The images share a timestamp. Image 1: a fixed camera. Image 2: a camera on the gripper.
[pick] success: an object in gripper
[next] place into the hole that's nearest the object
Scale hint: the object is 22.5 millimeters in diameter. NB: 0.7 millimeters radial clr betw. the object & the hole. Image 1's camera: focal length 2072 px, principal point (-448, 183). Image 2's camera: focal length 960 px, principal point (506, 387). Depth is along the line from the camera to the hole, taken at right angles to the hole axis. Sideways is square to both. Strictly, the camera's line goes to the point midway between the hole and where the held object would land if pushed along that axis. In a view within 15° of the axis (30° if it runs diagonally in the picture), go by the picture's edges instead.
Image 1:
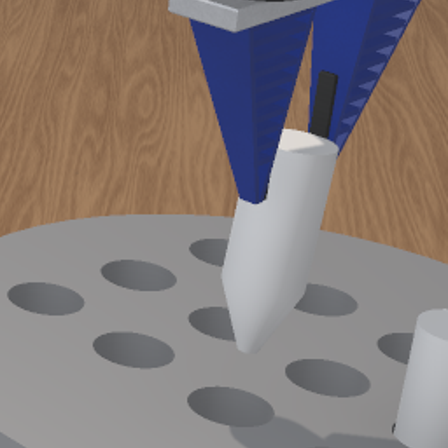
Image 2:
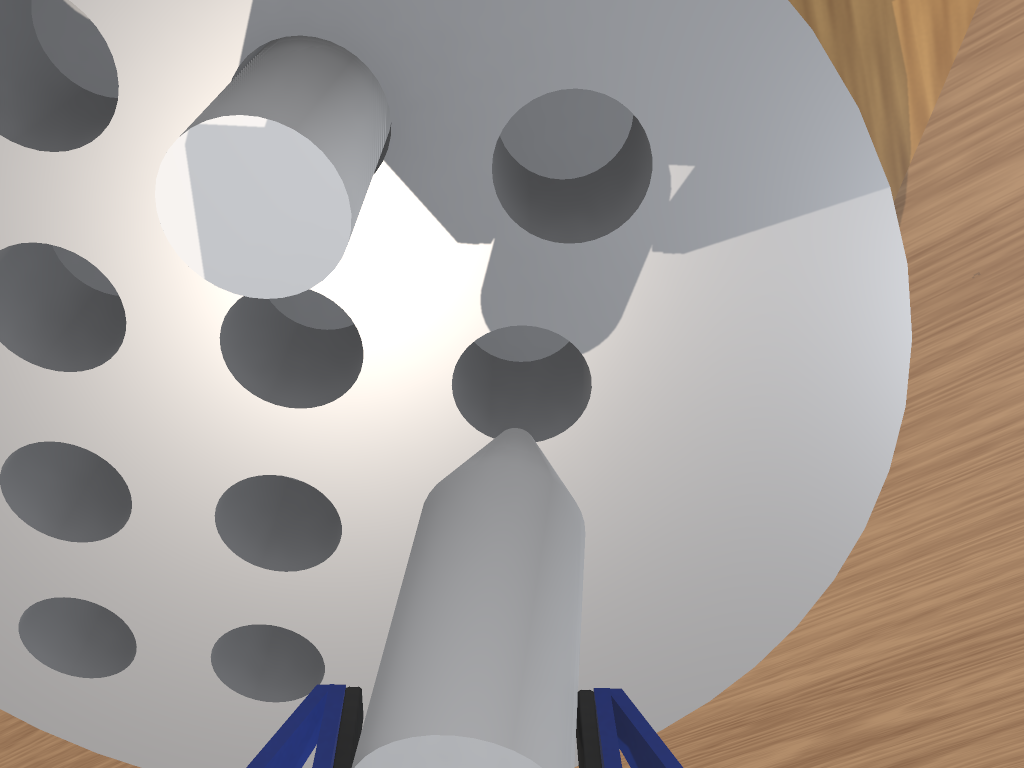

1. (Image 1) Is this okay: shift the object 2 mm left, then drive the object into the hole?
Not yet. Tilt the object's back end 3° left and 4° towards the camera, pivoting on its tip. Then make that move, and slide it straight in.
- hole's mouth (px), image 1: (230, 406)
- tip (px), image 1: (247, 349)
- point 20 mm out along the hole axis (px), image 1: (241, 344)
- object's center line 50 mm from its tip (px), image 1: (285, 183)
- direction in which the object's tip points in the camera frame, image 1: [-0.10, 0.94, 0.34]
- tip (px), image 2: (516, 443)
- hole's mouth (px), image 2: (521, 386)
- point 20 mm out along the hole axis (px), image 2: (521, 457)
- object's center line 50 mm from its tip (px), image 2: (474, 707)
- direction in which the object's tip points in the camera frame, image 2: [0.10, -0.53, 0.84]
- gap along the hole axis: 19 mm
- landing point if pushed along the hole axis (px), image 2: (516, 378)
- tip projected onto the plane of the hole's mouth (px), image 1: (237, 407)
